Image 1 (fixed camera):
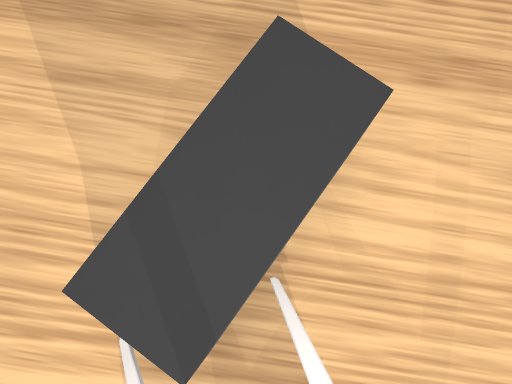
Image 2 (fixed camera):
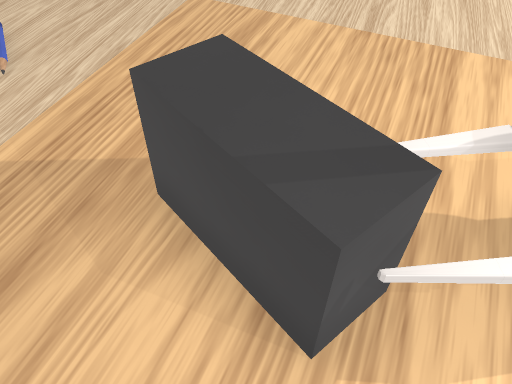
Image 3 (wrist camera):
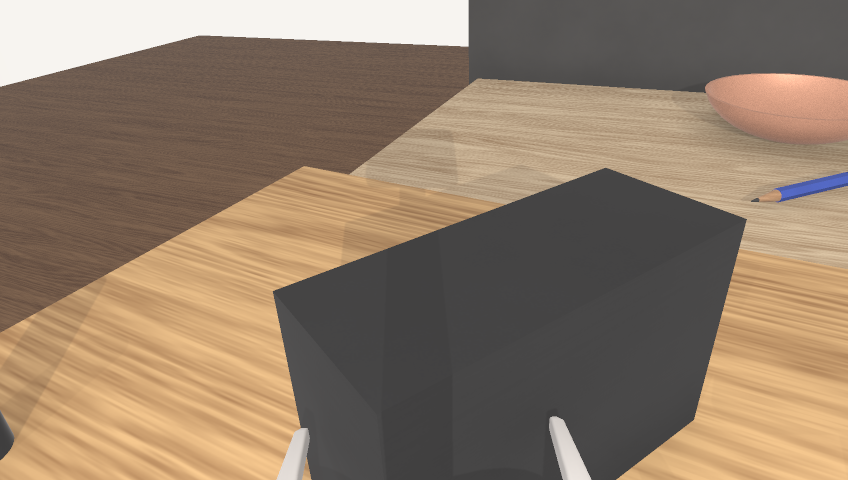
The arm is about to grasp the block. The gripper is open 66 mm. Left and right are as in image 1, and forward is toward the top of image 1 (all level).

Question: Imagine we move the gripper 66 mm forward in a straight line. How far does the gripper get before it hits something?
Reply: About 6 mm
